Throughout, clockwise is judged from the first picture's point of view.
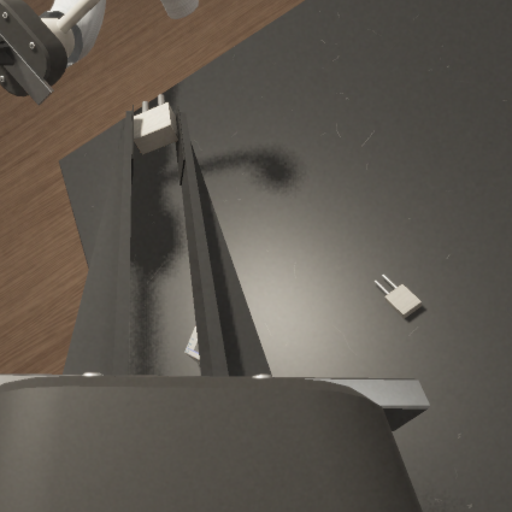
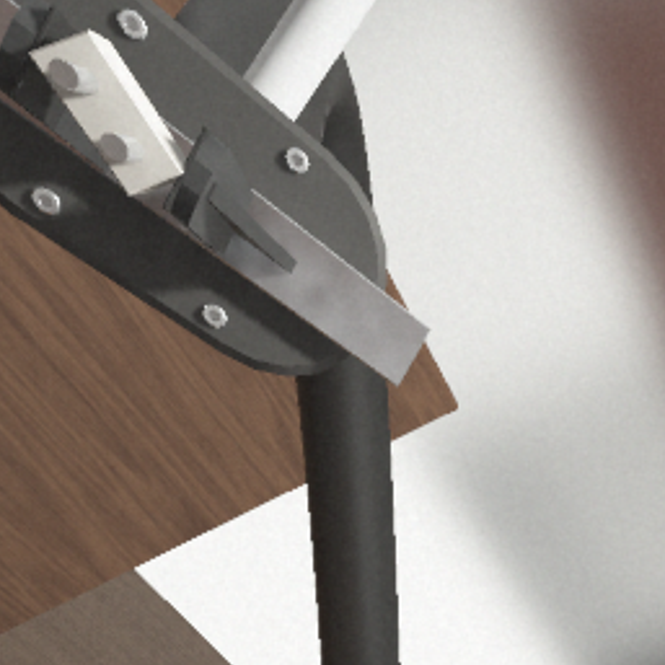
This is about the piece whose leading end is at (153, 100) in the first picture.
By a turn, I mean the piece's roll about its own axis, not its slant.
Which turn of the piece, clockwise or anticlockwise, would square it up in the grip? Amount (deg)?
28 degrees clockwise
